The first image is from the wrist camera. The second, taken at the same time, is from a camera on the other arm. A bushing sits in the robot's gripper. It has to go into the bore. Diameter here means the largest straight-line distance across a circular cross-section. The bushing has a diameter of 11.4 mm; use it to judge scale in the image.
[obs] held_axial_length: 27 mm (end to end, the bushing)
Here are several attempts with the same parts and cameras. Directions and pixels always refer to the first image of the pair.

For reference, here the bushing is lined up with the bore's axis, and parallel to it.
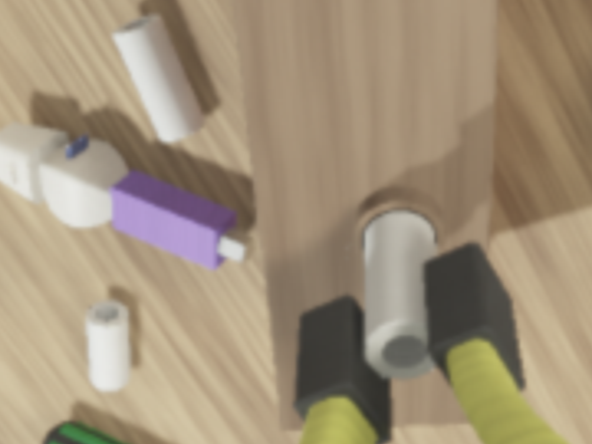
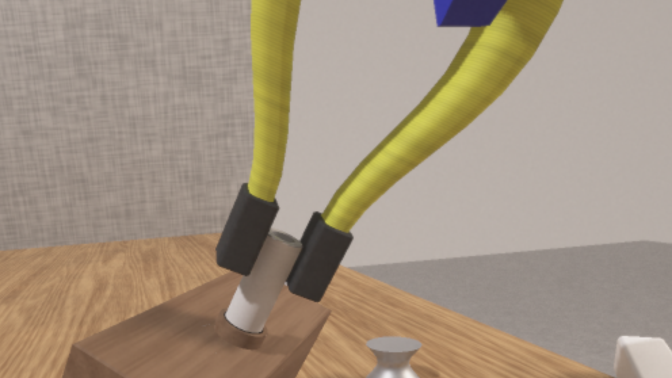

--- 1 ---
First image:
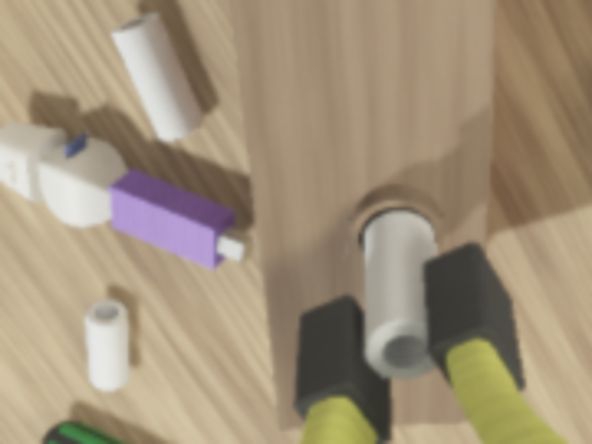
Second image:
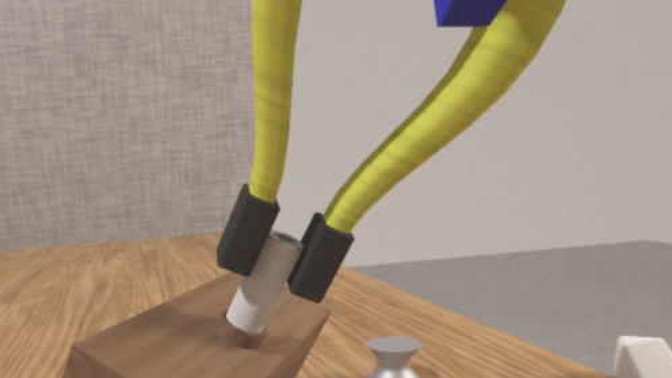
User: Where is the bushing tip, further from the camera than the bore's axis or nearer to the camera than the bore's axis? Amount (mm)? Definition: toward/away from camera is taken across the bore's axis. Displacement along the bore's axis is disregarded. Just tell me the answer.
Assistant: 0 mm

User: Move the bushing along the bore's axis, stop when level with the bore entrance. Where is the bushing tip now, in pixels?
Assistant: [399, 239]

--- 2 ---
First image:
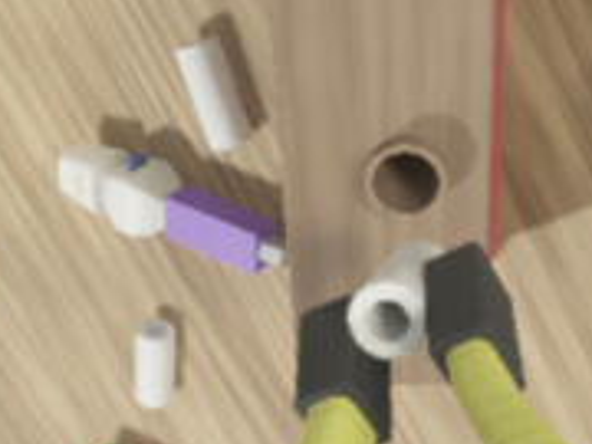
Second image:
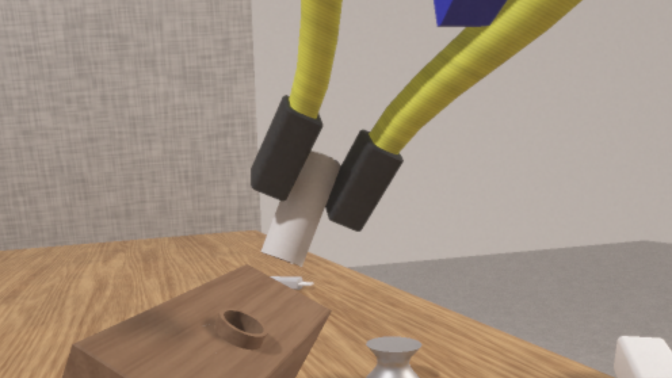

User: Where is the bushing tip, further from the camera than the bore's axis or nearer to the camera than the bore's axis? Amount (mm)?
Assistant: Further, 5 mm

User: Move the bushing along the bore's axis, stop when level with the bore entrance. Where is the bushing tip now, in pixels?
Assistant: [424, 211]

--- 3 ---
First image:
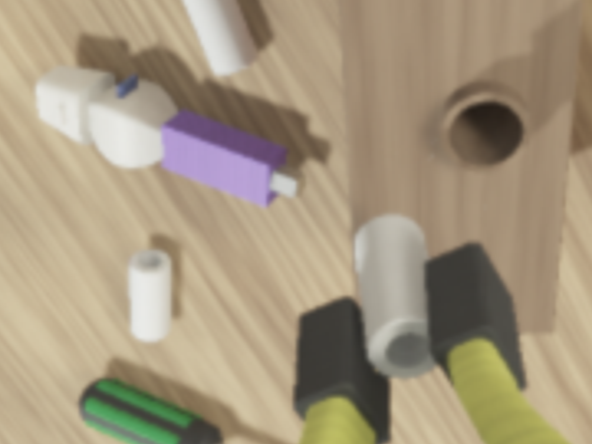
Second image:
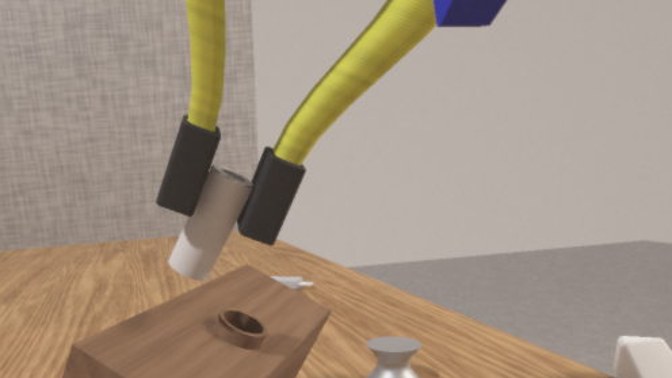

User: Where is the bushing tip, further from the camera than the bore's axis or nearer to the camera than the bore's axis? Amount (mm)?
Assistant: Further, 12 mm

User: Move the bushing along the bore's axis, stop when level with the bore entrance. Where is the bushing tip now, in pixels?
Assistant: [387, 206]
